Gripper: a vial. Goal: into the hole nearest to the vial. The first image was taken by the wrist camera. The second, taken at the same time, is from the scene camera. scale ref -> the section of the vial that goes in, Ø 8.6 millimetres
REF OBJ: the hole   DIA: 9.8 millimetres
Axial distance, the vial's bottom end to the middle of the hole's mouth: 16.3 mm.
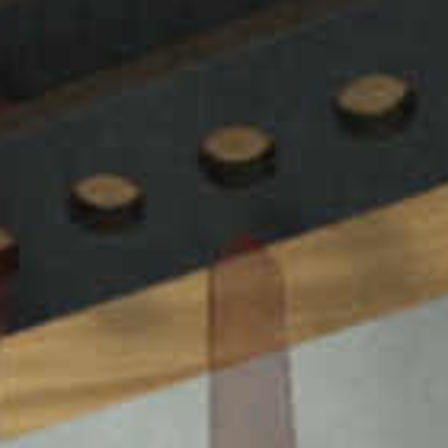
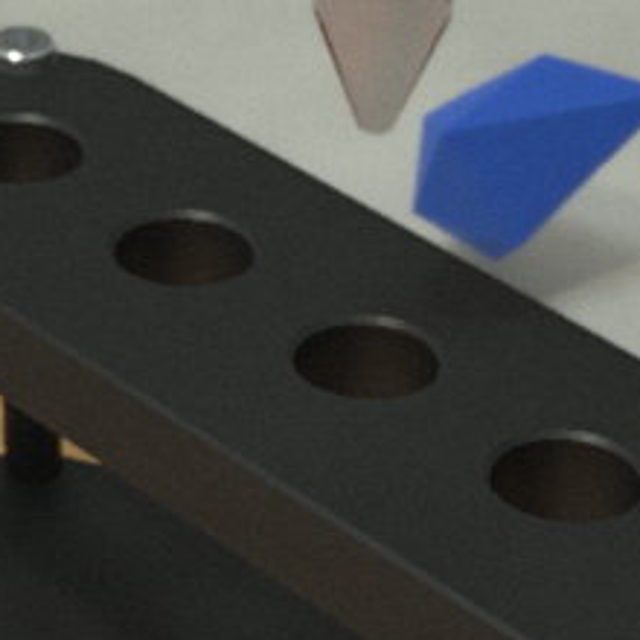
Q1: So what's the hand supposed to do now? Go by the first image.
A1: It's lined up and straight, so slide it straight in.
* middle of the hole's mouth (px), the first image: [237, 161]
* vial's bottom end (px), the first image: [243, 238]
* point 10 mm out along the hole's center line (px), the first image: [239, 208]
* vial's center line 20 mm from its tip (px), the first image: [248, 350]
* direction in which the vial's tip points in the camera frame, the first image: [0.01, -0.60, 0.80]
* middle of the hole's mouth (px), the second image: [366, 356]
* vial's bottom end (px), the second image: [375, 126]
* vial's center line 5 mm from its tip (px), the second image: [379, 51]
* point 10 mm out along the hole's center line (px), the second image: [374, 219]
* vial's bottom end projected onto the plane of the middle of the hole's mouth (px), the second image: [361, 354]
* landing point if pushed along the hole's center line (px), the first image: [239, 159]
